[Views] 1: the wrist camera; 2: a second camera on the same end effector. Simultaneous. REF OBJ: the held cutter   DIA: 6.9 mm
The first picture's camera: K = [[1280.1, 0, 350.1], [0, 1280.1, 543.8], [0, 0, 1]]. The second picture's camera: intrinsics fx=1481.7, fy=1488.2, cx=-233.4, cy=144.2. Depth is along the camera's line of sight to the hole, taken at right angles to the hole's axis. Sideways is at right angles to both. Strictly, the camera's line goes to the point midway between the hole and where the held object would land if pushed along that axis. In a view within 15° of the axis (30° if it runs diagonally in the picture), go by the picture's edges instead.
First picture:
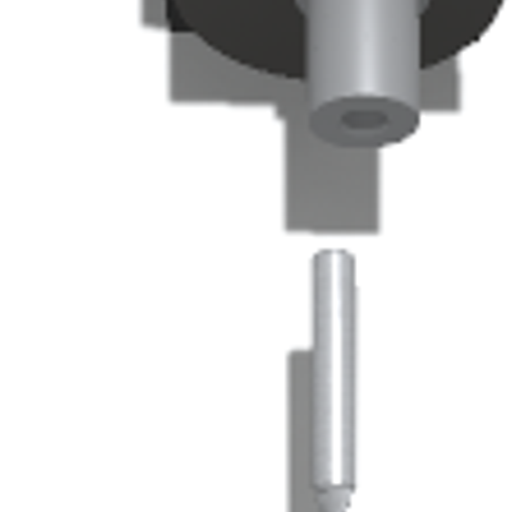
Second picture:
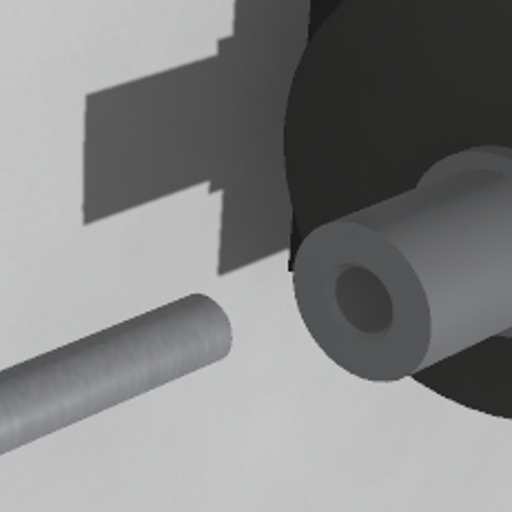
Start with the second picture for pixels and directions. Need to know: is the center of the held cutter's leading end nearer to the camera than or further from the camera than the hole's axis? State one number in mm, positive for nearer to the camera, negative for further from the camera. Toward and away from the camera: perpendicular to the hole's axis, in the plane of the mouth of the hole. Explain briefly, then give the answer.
The second picture: leading end at (210, 324), hole at (358, 302)
The first picture: leading end at (333, 254), hole at (363, 123)
Let g be the gap along the axis, d the offset away from the second picture's camera, and s the offset downward in the second picture
s ≈ -3.7 mm
In the second picture it looks 13.4 mm out along the axis: 0.71 g + 0.7 d + 0.01 s = 13.4
In the first picture it looks -4.8 mm across the axis (right is positive): 0.58 d + 0.82 s = -4.8
Solving: g = 21.9 mm, d = -3.0 mm
Answer: 3.0
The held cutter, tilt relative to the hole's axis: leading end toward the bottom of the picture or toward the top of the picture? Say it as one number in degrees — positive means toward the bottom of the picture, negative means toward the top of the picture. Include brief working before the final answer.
Leading end at (210, 324)
20 mm back along its center line: (53, 390)
If it were straight, that would be at (53, 390)
The difference has a component of 0.0 px toward the top of the picture
At about 11.12 px/mm, that's 0.0 / 11.12 = 0.0 mm
Its tail end leans asin(0.0 / 20) = 0° that way
Answer: 0
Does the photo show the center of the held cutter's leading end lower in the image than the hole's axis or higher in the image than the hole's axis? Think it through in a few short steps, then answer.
Leading end at (210, 324), hole at (358, 302)
Gap along the axis ≈ 21.9 mm
Pushed straight in, it lands at (362, 261)
Its miss has a component of 36.0 px toward the top of the picture
Scale that way ≈ 9.79 px/mm
Offset = 36.0 / 9.79 = 3.7 mm
Answer: Higher
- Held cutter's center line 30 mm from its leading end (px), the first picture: (334, 443)
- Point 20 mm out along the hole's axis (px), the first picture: (364, 243)
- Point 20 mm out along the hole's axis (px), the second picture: (222, 361)
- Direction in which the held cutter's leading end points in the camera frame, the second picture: [0.86, -0.25, 0.44]
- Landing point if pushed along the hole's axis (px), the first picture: (333, 122)
